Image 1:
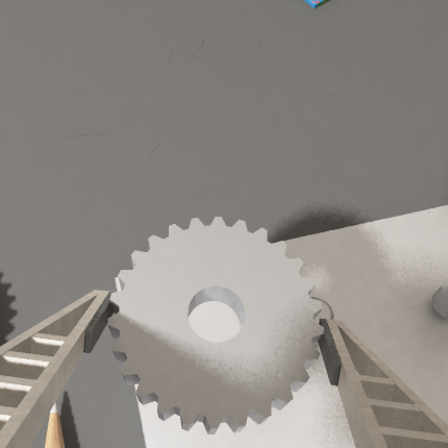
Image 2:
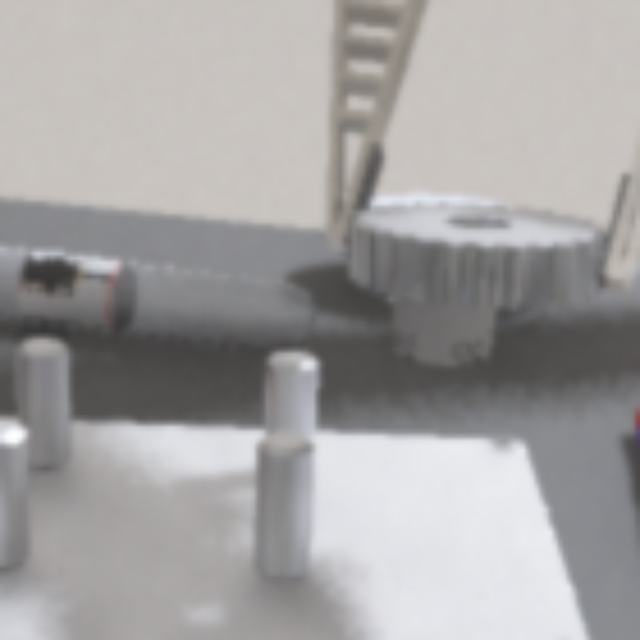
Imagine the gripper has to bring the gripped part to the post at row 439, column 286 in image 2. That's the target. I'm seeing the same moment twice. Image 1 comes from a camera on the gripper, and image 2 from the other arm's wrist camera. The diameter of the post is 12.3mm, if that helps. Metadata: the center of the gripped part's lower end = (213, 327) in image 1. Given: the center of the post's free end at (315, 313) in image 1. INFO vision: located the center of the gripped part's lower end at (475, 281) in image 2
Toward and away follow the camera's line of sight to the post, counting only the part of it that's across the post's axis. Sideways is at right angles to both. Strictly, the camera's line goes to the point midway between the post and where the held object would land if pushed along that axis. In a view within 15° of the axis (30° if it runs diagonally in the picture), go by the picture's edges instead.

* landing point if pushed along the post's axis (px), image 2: (463, 437)
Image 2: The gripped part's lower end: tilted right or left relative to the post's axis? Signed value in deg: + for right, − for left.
1
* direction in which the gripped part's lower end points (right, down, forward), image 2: [-0.06, 0.94, 0.33]
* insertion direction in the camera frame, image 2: [-0.07, 0.93, 0.37]
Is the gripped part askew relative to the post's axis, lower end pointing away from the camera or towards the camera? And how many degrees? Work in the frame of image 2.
towards, 2°
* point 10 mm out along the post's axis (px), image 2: (288, 394)
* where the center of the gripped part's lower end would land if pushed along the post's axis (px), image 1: (209, 361)
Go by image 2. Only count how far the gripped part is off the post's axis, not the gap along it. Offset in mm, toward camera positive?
-8.5 mm
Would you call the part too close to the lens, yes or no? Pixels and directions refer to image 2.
No
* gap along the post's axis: 3.40 cm
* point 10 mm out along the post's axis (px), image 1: (321, 302)
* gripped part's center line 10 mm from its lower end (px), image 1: (215, 315)
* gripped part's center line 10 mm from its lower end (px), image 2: (478, 233)
